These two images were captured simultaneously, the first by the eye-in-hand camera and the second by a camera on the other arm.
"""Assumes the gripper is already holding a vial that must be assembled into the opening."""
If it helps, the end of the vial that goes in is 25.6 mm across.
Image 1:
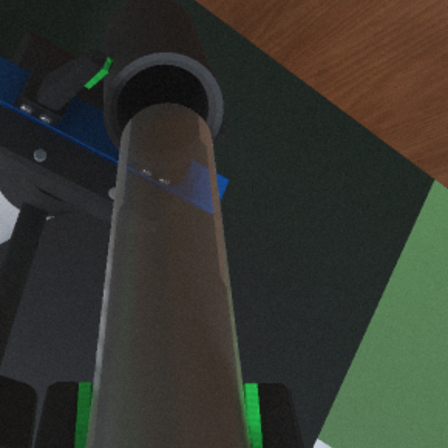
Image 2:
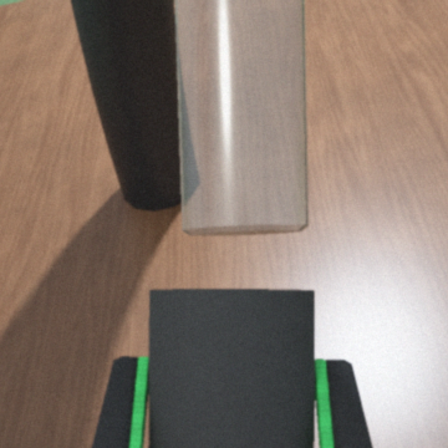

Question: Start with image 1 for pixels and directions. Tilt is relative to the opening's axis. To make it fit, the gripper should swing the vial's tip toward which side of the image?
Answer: Left
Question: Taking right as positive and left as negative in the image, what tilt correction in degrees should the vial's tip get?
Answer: -4°
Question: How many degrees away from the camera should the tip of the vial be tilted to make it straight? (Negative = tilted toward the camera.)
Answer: 2°
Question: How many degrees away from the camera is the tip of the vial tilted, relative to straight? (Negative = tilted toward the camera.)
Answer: -2°
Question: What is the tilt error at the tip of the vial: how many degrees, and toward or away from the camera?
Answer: 2° toward the camera
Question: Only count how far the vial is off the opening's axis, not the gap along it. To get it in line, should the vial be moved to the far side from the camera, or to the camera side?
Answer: To the camera side, 5.2 mm.
